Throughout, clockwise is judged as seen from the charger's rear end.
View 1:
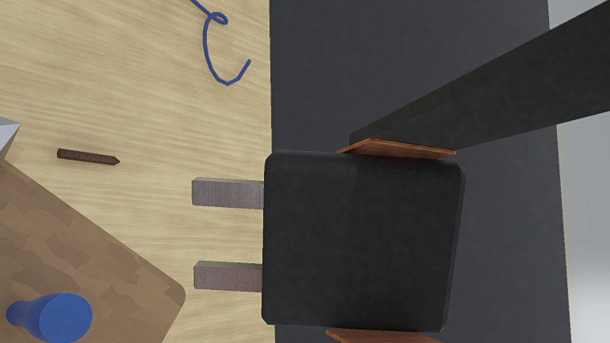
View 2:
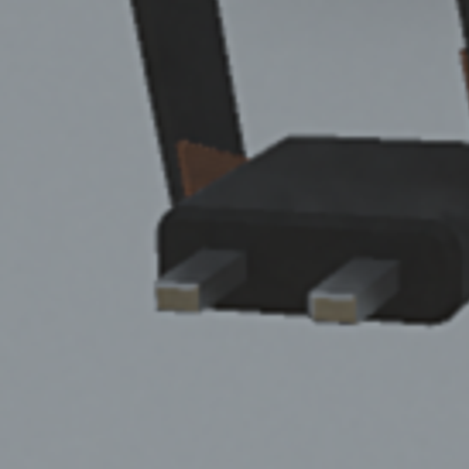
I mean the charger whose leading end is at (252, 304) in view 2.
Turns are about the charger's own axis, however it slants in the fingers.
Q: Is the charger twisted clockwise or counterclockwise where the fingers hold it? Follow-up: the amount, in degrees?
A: 19 degrees counterclockwise
